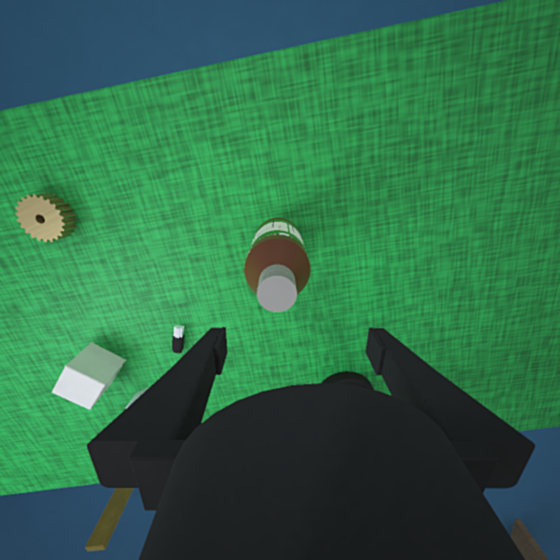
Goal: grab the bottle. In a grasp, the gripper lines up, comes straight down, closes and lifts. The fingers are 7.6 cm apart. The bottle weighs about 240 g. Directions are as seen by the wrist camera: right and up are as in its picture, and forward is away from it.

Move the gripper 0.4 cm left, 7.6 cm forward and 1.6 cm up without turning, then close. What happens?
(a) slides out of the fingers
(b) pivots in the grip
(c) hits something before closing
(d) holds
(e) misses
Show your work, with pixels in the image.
Open fingertips: [240, 299] and [332, 300]
Their height above the table: 13.5 cm
Way in: clear.
The fingers overlap it by 2.9 cm from their tips.
They meet a corner or a slope.
That's too steep for friction to hold.
Answer: a

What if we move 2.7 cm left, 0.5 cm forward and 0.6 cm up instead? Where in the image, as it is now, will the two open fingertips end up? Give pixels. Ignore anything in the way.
[179, 327] and [315, 328]

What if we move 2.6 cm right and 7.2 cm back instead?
[271, 396] and [542, 396]
